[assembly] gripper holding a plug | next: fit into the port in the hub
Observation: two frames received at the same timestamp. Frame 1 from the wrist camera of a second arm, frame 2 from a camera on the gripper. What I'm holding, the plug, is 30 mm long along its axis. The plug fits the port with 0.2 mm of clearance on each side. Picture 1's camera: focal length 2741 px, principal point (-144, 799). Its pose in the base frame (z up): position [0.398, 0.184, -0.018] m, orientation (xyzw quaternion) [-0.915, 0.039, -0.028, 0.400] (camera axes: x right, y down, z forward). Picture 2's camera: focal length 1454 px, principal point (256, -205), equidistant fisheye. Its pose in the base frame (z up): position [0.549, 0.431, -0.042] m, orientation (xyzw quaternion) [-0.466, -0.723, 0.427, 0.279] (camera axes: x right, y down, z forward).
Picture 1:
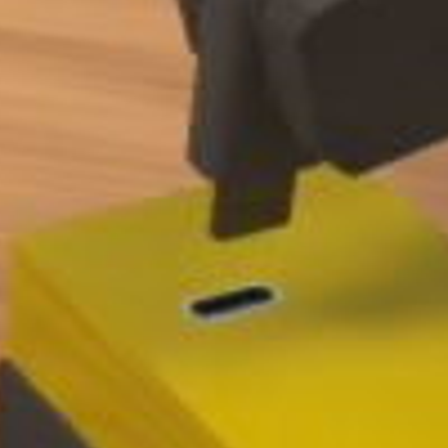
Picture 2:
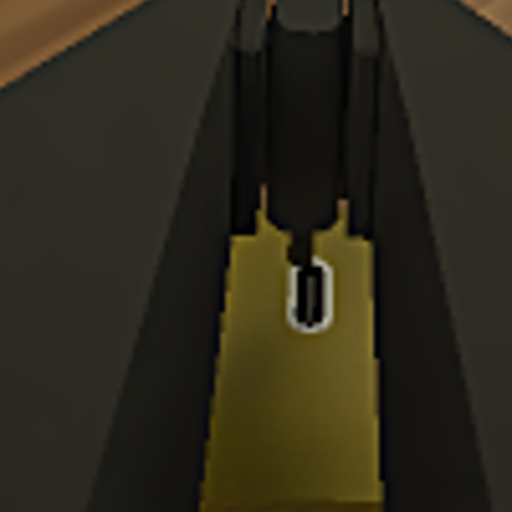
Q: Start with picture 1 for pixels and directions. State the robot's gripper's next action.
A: Move the plug 0.6 mm to the left and 0.9 mm further from the camera. Then push it straight in.
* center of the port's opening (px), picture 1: (231, 301)
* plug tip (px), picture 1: (249, 228)
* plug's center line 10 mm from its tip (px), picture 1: (262, 128)
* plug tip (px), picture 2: (301, 238)
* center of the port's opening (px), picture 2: (310, 294)
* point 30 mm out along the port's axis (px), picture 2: (319, 69)
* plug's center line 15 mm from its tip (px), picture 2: (305, 125)
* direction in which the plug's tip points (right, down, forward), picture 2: [0.00, 0.88, 0.48]
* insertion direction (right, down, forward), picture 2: [0.00, 0.88, 0.48]
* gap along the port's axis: 8.3 mm
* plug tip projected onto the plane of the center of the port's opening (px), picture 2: (299, 294)
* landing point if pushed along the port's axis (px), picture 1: (238, 307)
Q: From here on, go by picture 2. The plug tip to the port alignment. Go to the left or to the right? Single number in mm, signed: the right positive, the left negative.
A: 1.1
